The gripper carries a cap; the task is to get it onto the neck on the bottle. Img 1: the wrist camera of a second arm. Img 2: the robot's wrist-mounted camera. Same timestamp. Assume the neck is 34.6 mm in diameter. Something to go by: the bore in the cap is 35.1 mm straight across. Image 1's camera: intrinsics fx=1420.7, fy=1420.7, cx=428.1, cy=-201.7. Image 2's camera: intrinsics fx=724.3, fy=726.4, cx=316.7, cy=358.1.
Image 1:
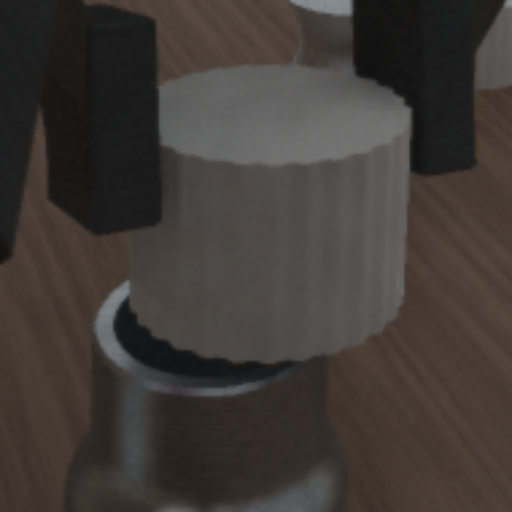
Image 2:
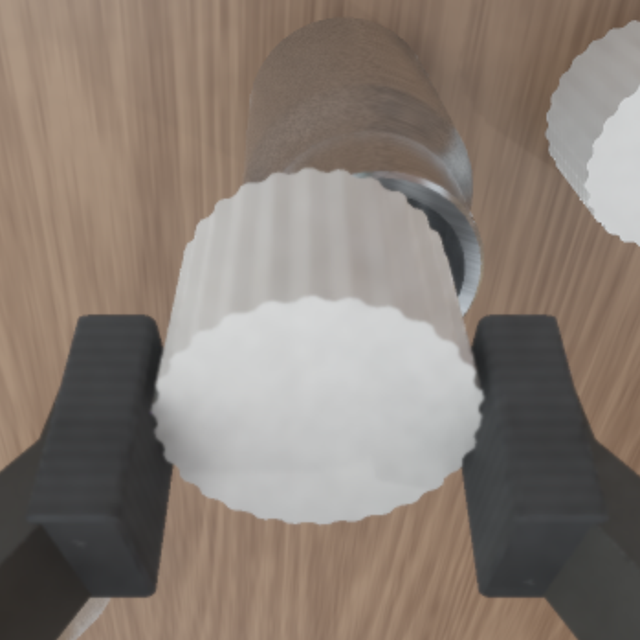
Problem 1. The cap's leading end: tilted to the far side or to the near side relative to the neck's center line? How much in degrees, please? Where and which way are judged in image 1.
near side, 4 degrees
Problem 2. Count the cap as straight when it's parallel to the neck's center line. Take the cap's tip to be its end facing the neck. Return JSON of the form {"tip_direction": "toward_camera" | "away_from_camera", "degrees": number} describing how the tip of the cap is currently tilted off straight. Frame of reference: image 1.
{"tip_direction": "toward_camera", "degrees": 4}
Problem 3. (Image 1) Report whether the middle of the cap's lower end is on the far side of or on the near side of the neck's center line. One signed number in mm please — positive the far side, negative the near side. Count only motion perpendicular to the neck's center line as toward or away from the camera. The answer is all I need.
4
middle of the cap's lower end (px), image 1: (267, 290)
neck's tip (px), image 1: (212, 317)
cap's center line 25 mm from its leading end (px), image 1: (272, 130)
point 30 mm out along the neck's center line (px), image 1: (216, 128)
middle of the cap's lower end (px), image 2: (315, 290)
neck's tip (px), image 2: (373, 279)
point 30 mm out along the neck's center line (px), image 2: (399, 410)
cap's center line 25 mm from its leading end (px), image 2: (317, 409)
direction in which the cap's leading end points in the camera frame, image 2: [-0.02, -0.67, 0.74]
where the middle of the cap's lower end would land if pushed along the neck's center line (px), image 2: (314, 284)
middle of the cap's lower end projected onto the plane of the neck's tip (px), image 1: (267, 300)
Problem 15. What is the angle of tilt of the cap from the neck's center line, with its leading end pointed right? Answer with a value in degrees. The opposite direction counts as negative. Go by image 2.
2
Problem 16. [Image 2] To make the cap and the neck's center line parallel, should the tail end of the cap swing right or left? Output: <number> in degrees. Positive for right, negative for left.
2
